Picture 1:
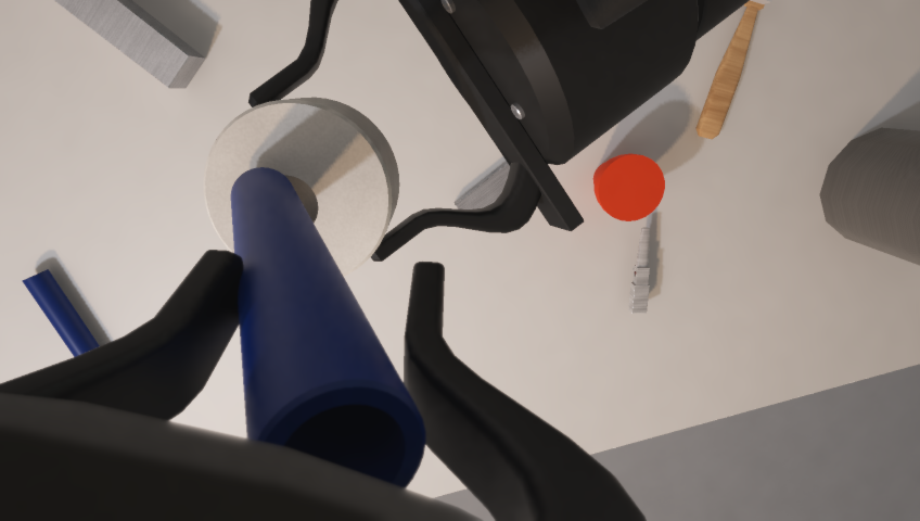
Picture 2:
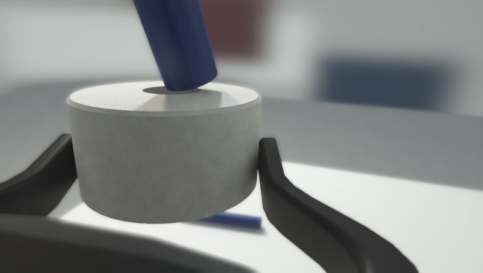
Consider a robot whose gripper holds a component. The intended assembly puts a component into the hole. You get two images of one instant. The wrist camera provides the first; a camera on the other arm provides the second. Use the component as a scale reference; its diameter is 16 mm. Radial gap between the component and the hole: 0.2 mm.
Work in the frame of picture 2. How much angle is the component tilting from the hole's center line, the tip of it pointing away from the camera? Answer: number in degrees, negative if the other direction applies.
13.7

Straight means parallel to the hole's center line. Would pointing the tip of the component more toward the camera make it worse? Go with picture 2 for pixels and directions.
No

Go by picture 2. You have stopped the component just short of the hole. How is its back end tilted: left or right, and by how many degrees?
Left, 16.0°

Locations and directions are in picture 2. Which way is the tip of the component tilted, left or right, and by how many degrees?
Right, 16.0 degrees

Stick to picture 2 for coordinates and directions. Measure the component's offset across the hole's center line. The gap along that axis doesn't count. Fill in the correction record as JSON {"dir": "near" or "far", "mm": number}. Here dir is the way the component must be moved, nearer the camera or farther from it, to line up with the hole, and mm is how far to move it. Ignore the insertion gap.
{"dir": "near", "mm": 1.7}

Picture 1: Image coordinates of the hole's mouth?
(287, 206)

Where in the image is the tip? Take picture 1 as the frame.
(263, 197)

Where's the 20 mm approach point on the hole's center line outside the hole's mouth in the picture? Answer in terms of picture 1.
(263, 223)

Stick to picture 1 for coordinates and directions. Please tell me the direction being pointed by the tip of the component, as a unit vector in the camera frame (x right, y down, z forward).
[-0.37, -0.32, 0.87]

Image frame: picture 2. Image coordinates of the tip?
(191, 78)

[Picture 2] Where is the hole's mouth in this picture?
(172, 89)

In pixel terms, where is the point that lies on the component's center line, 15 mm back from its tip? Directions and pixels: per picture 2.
(175, 26)

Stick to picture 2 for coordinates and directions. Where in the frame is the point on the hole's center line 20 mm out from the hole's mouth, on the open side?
(169, 14)

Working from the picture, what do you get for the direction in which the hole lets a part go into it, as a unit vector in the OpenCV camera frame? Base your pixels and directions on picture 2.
[-0.03, 0.95, 0.30]

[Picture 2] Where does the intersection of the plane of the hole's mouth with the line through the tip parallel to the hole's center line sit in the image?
(191, 89)

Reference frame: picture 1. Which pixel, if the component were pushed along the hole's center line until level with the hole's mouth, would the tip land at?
(267, 195)
